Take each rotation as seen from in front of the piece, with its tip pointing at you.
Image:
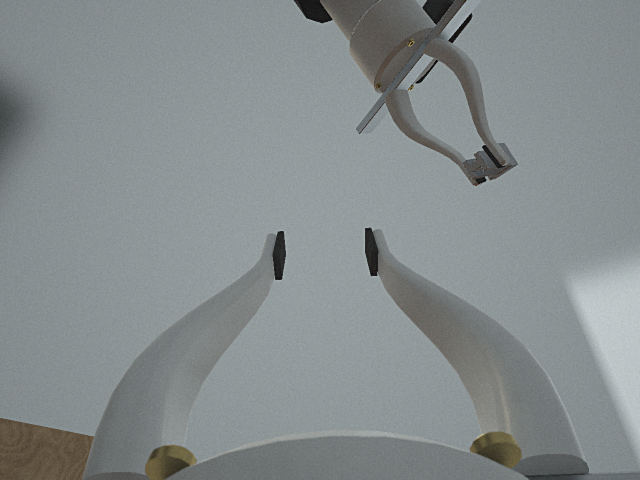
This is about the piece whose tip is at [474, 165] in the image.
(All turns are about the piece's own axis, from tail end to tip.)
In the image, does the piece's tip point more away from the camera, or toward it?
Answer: Toward
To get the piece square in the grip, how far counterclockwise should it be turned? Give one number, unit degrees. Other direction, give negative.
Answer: +4
